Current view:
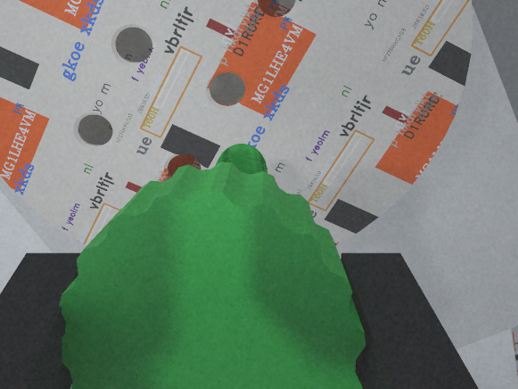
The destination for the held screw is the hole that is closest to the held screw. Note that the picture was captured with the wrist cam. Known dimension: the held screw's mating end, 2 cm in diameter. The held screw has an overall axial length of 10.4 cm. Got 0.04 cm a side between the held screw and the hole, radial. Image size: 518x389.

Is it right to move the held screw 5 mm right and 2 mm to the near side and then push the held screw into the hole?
No. That move goes the wrong way. Tilt the held screw's tail end 5° right and 16° to the far side, pivoting on its tip. Move the held screw 5 mm left and 2 mm to the near side. Then guide it straight in.
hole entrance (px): (227, 90)
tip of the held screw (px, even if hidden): (241, 167)
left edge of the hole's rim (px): (209, 91)
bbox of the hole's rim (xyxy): [209, 73, 245, 106]
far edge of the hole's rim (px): (228, 106)
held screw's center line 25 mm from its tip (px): (237, 187)
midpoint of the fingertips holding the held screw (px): (213, 283)
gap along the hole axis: 81 mm
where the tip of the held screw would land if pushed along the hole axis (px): (236, 92)
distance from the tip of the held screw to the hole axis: 5 mm
